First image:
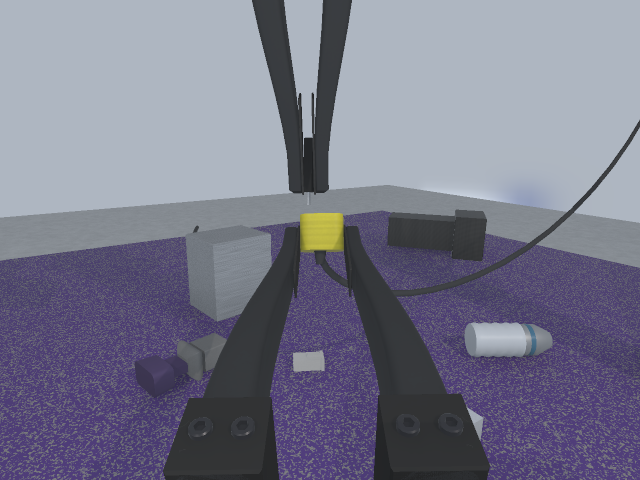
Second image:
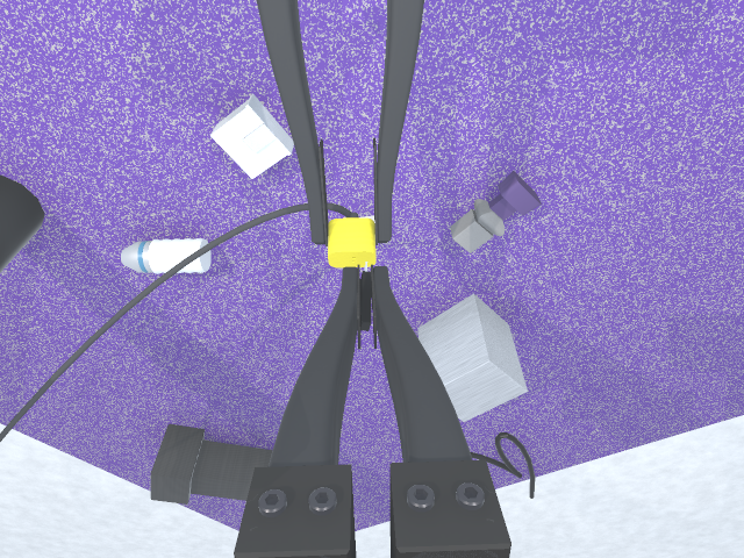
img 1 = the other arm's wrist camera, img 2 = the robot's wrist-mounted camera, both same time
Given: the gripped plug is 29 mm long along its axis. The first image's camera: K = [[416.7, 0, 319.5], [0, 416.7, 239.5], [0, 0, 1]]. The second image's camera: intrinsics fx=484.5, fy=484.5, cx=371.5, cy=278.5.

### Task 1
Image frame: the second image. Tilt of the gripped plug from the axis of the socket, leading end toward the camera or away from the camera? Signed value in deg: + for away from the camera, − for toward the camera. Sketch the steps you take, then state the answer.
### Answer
Leading end at [366, 264]
20 mm back along its center line: [365, 305]
If it were straight, that would be at [367, 310]
The difference has a component of 4.0 px toward the camera
At about 1.1 px/mm, that's 4.0 / 1.1 = 3.6 mm
Its back end leans asin(3.6 / 20) = 10° that way, so its leading end points away from the camera
Final answer: 10

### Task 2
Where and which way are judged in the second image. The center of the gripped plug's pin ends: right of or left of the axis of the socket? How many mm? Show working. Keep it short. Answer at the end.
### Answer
Leading end at [366, 264], socket at [354, 259]
Gap along the axis ≈ 4.3 mm
Pushed straight in, it lands at [365, 255]
Its miss has a component of 11.5 px right
Scale that way ≈ 2.48 px/mm
Offset = 11.5 / 2.48 = 4.6 mm
Final answer: right, 4.6 mm

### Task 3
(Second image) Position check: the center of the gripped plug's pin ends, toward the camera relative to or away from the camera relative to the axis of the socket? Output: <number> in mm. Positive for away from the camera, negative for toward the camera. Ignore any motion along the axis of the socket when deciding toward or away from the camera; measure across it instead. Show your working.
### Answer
The second image: leading end at [366, 264], socket at [354, 259]
The first image: leading end at [308, 205], socket at [319, 215]
Let g be the gap along the axis, d the offset away from the second image's camera, and s the offset to the right in the second image
s ≈ 4.6 mm
In the second image it looks 2.0 mm out along the axis: 0.87 g + 0.5 d - 0.01 s = 2.0
In the first image it looks 4.8 mm out along the axis: 0.98 g - 0.17 d = 4.8
Solving: g = 4.3 mm, d = -3.4 mm
Final answer: -3.4
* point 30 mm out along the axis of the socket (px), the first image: [318, 151]
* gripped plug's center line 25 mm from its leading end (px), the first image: [309, 148]
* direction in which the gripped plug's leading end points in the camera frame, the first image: [-0.01, 1.00, 0.07]
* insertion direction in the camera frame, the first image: [0.02, 0.99, -0.12]
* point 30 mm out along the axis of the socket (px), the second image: [355, 328]
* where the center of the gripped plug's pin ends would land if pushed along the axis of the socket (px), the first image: [308, 214]

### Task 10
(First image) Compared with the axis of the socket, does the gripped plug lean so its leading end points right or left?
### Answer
left

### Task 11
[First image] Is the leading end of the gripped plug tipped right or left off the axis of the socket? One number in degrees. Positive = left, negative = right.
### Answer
2
